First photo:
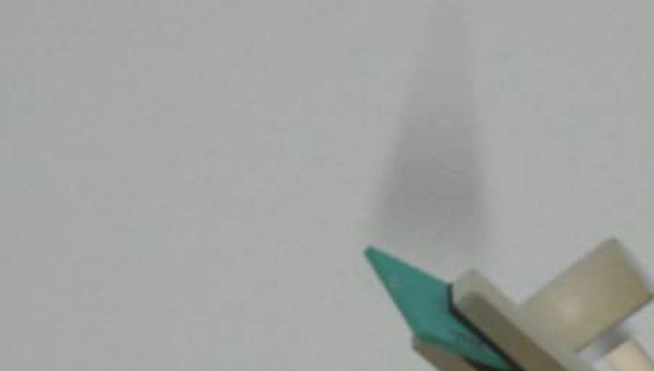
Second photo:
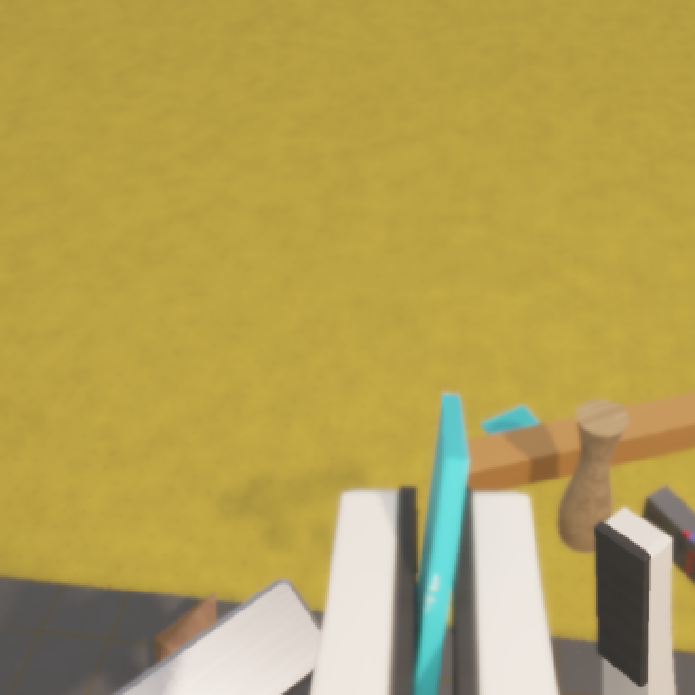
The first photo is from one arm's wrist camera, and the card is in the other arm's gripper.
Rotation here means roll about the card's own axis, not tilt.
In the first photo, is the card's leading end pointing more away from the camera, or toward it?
toward

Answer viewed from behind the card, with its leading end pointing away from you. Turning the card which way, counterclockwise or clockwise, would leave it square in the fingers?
counterclockwise
